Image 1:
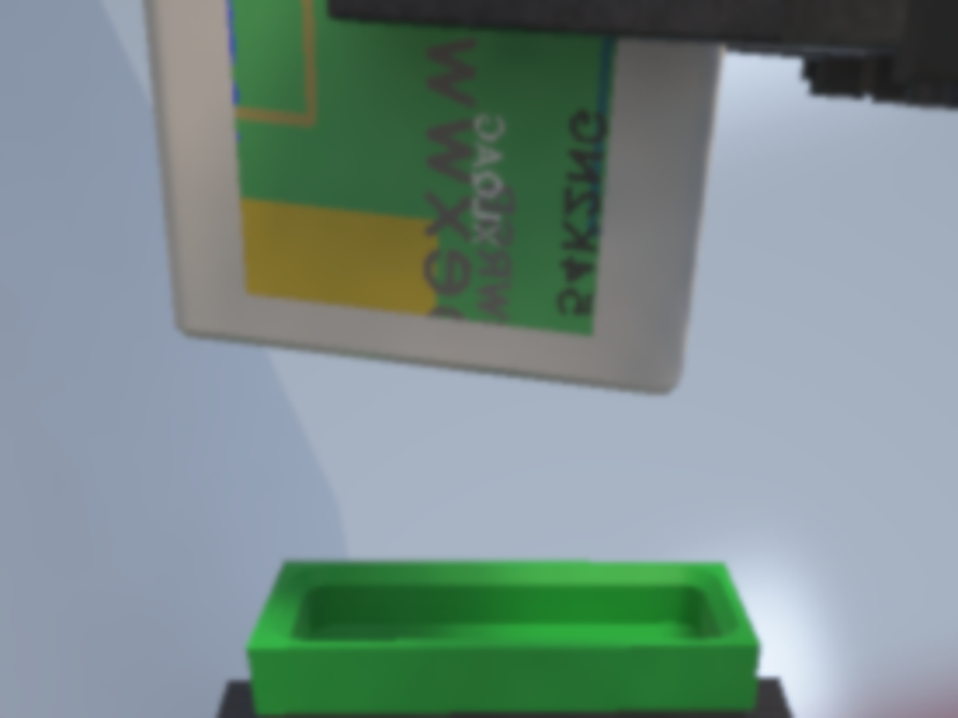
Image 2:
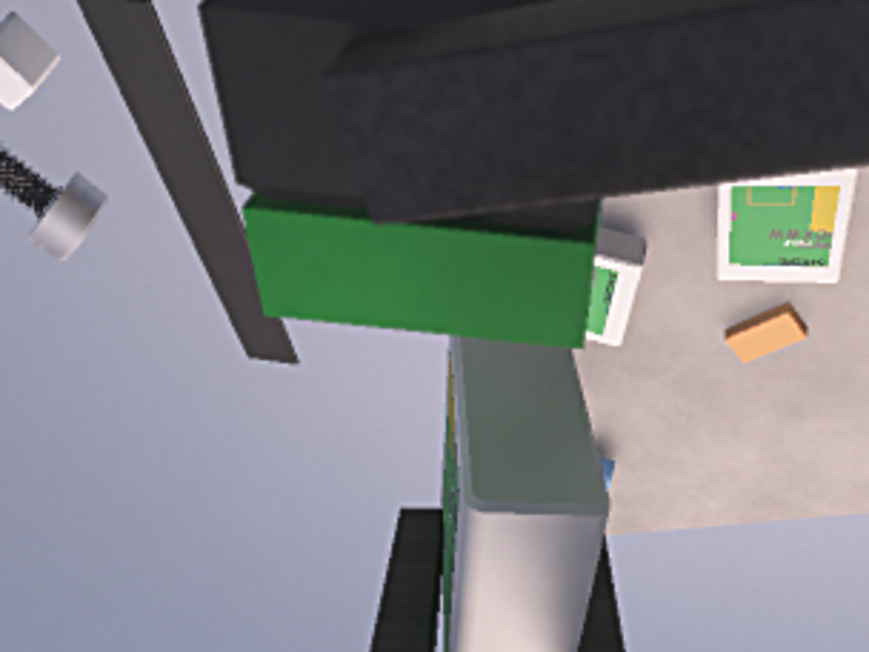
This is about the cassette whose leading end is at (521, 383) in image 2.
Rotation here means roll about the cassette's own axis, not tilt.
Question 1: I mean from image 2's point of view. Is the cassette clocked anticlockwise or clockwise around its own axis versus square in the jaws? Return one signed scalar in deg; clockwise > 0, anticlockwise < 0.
-5

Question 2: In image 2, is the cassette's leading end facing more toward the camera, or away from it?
Toward
